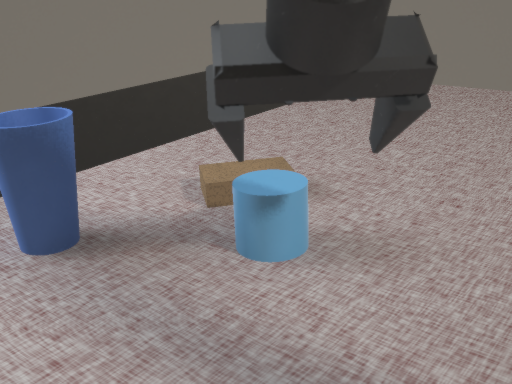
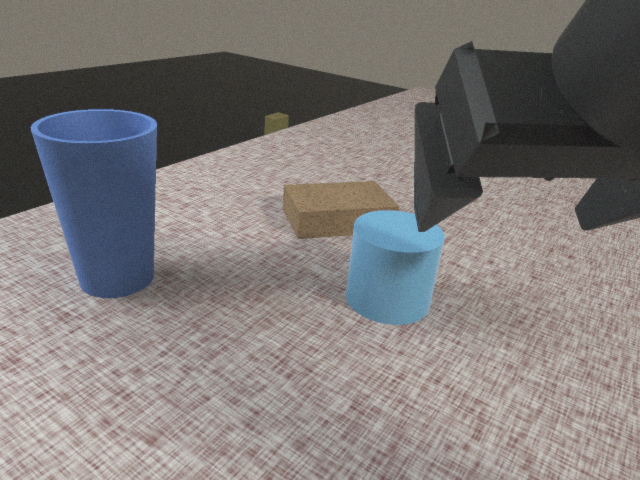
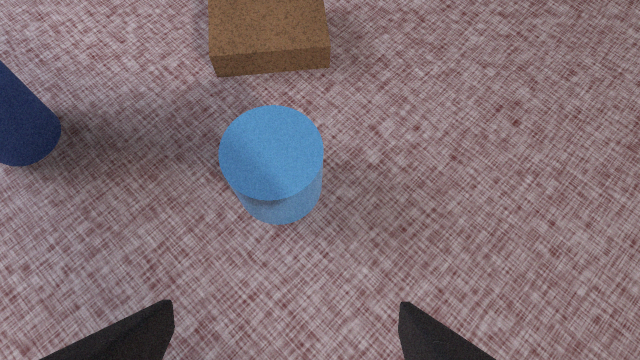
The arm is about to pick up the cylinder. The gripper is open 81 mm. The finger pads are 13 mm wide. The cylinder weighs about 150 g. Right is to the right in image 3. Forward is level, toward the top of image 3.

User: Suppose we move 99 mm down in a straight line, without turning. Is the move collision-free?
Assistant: Yes
